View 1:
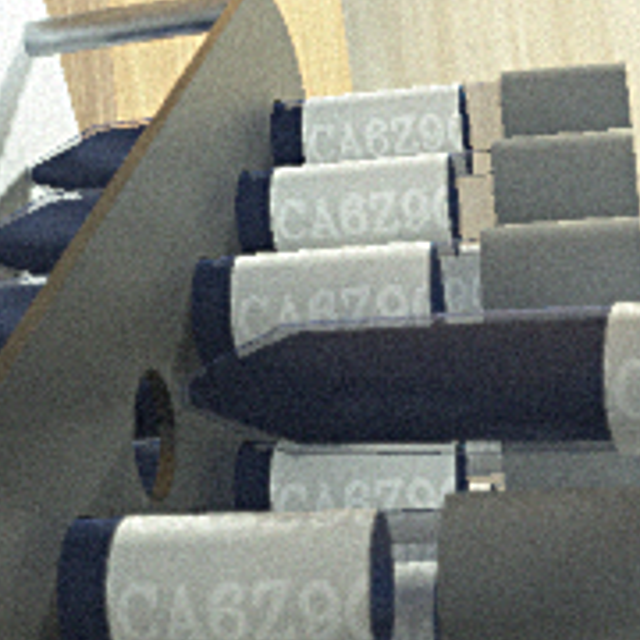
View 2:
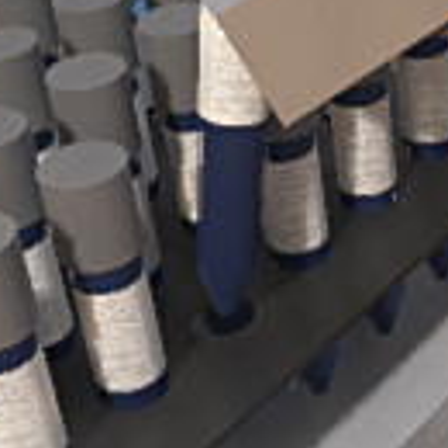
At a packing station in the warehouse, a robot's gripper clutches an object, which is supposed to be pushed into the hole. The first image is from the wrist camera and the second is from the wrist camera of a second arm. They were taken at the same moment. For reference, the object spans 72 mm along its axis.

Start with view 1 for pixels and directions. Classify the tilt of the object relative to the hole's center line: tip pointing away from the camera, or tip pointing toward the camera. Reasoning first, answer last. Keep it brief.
If it were straight, the object would be seen about 72° from end-on
It's seen about 61° from end-on
Its rear end leans 72 - 61 = 11° toward the camera, so its tip points away from the camera
Answer: Away

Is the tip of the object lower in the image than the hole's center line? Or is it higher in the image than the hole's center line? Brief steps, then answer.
Tip at [186, 393], hole at [155, 436]
Gap along the axis ≈ 2.9 mm
Pushed straight in, it lands at [152, 395]
Its miss has a component of 41.1 px up in the image
Scale that way ≈ 12.24 px/mm
Offset = 41.1 / 12.24 = 3.4 mm
Answer: Higher

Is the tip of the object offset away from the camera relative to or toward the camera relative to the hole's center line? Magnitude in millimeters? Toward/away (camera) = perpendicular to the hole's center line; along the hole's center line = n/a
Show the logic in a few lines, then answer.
View 1: tip at [186, 393], hole at [155, 436]
View 2: tip at [226, 312], hole at [222, 315]
Let g be the gap along the axis, d the offset away from view 1's camera, and s the offset downward in view 1
s ≈ -3.4 mm
In view 1 it looks 2.6 mm out along the axis: 0.95 g + 0.32 d = 2.6
In view 2 it looks 0.8 mm across the axis (right is positive): -0.98 d - 0.18 s = 0.8
Solving: g = 2.8 mm, d = -0.2 mm
Answer: 0.2 mm toward

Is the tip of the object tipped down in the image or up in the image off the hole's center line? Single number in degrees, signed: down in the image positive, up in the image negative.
-1
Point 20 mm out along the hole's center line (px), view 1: [397, 424]
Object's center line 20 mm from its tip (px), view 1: [419, 384]
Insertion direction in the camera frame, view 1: [-0.92, 0.03, 0.39]
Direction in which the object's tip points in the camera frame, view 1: [-0.83, 0.00, 0.56]
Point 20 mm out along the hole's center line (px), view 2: [202, 213]
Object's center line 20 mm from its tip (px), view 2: [230, 202]
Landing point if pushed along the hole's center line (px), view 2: [229, 326]
